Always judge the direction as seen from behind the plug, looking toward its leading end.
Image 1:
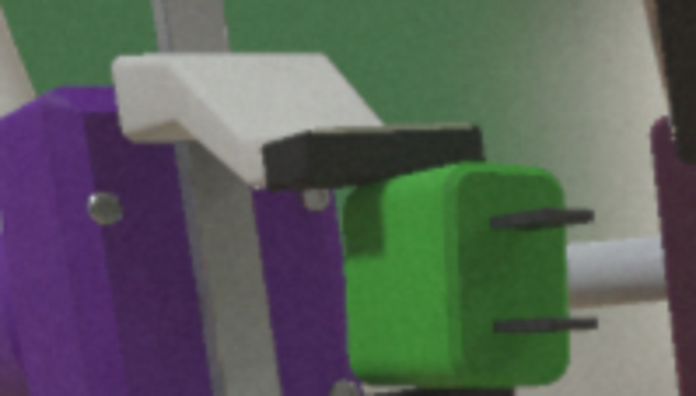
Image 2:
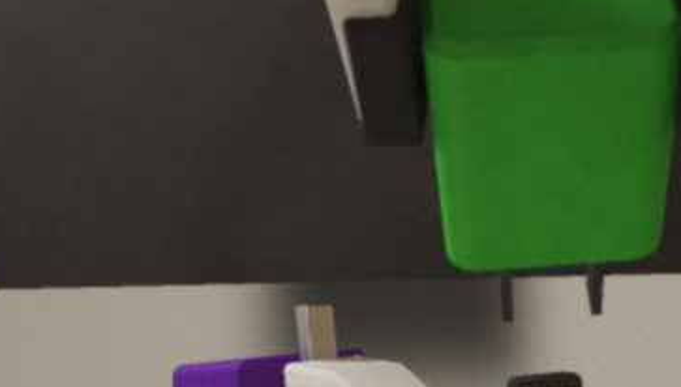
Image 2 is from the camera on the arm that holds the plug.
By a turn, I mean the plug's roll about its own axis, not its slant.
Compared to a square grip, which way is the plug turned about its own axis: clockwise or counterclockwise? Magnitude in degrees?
counterclockwise, 5.9°
